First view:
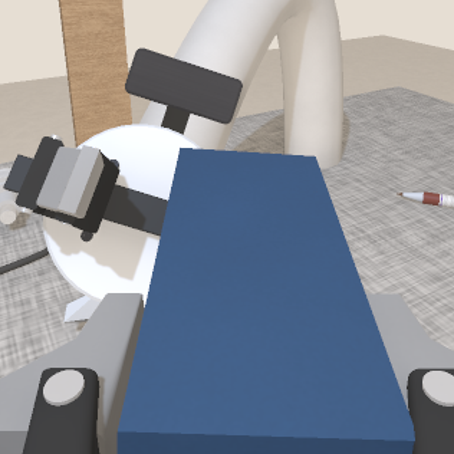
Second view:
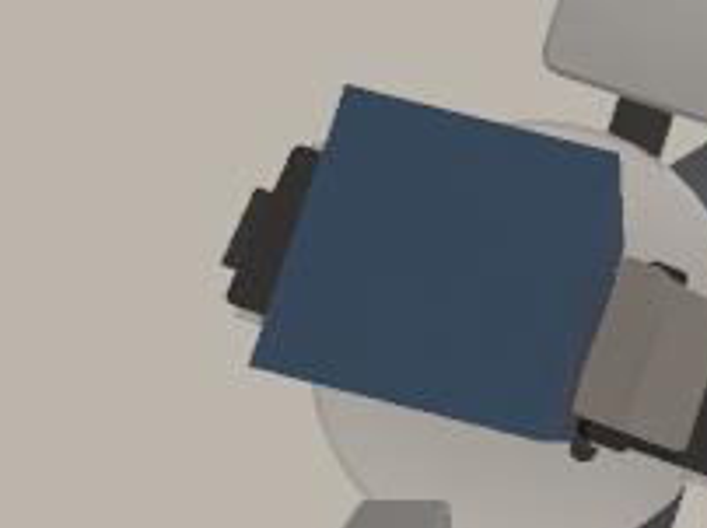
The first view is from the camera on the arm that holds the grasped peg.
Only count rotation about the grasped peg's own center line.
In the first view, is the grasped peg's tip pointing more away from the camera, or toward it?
away
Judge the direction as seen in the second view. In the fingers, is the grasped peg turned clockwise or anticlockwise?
anticlockwise
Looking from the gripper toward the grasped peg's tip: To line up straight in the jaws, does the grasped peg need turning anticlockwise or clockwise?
anticlockwise
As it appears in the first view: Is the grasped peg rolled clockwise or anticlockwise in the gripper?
clockwise
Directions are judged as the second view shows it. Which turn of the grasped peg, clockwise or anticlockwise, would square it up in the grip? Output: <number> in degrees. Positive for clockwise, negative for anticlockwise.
5
